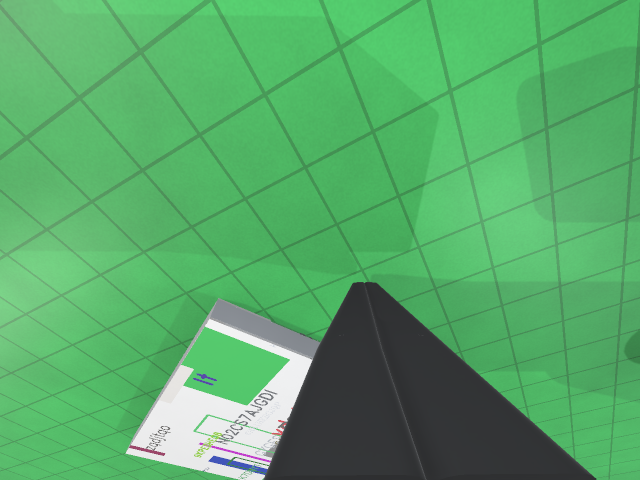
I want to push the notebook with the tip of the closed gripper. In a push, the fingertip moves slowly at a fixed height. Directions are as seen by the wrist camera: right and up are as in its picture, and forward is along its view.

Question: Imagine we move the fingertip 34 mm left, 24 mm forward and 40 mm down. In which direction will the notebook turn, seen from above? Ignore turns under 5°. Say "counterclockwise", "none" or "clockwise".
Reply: none
